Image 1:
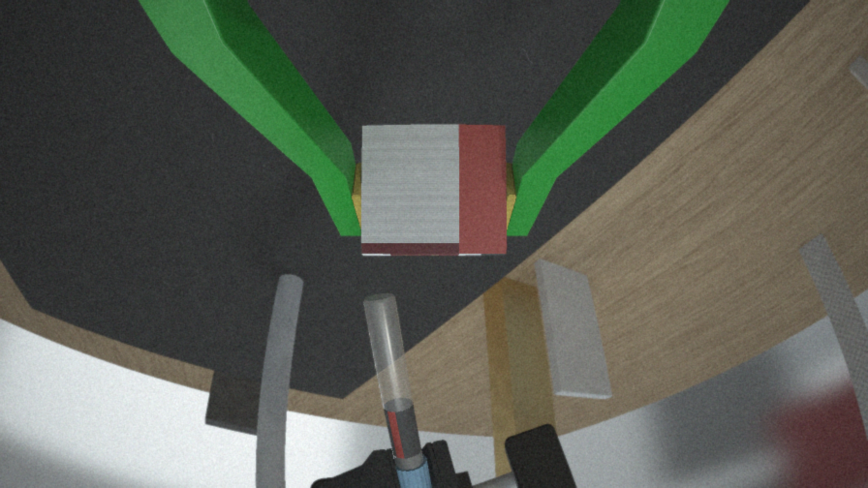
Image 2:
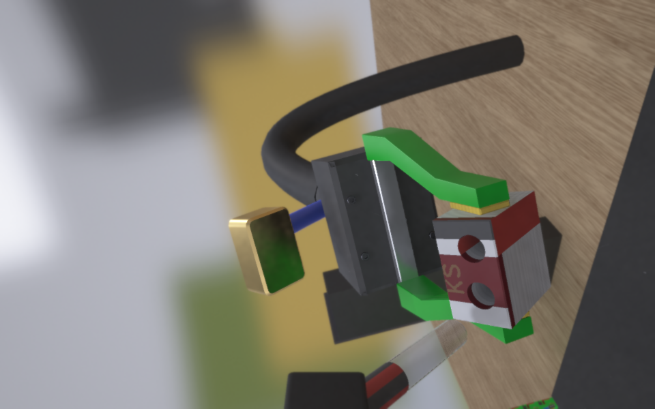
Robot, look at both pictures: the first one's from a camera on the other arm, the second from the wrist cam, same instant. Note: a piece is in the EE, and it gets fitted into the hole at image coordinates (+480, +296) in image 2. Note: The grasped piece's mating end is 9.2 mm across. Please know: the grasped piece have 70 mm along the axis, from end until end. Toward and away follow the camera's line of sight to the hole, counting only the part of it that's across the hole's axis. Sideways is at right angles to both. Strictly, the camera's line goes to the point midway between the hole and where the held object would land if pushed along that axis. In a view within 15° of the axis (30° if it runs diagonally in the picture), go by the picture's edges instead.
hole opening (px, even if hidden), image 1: (406, 252)
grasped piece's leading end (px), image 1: (378, 296)
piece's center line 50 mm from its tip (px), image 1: (406, 445)
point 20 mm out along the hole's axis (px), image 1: (407, 320)
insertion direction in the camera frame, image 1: [0.00, -1.00, -0.04]
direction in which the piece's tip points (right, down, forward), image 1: [-0.13, -0.99, -0.11]
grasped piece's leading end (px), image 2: (455, 332)
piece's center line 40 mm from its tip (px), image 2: (382, 387)
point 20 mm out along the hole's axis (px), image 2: (449, 323)
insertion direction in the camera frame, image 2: [0.71, -0.29, 0.64]
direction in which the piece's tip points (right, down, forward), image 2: [0.69, -0.16, 0.71]
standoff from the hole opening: 12 mm
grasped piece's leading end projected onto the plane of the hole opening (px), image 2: (473, 315)
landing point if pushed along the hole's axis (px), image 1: (378, 253)
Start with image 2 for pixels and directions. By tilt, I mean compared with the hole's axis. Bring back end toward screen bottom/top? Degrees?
Toward screen bottom, 3°
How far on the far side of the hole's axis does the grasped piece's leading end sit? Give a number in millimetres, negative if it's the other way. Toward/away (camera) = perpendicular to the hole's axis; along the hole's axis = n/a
8
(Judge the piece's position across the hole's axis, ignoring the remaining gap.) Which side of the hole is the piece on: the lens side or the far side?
the far side
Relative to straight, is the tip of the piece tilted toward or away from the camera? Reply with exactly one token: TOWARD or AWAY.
AWAY
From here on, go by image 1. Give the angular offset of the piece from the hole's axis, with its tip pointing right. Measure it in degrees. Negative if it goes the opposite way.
-8
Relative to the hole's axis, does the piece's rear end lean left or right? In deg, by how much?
right, 8 degrees
